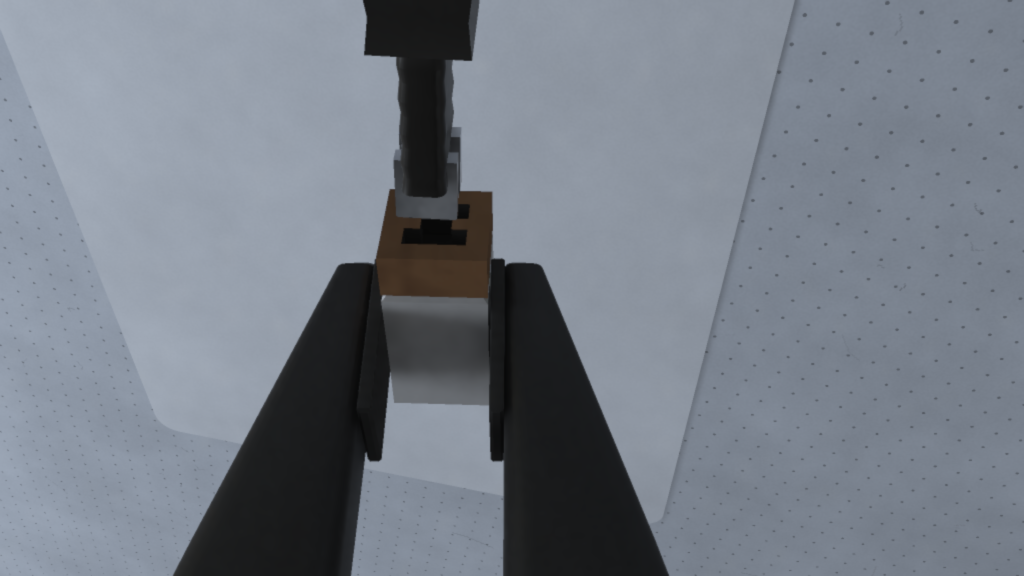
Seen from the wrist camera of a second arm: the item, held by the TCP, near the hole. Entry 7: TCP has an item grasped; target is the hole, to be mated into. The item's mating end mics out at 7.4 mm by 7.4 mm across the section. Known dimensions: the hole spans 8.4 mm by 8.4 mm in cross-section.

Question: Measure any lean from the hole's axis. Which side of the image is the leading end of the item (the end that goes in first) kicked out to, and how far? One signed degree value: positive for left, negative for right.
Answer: 2°
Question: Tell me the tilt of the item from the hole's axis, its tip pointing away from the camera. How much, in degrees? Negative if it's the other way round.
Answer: 0
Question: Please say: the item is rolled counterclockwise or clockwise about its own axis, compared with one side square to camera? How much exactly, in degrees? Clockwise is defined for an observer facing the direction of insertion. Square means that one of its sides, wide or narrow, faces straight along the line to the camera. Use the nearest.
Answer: 6° clockwise
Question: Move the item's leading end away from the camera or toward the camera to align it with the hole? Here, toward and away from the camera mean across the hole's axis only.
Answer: Away
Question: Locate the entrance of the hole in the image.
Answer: (436, 223)
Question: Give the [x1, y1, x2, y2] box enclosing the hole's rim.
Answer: [401, 202, 469, 245]
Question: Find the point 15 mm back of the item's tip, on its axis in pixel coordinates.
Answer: (427, 97)
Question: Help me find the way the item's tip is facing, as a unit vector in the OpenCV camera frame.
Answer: [-0.04, 0.72, 0.69]
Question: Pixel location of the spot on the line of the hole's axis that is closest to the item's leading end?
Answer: (433, 181)
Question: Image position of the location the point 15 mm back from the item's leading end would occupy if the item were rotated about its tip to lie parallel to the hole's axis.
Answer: (422, 97)
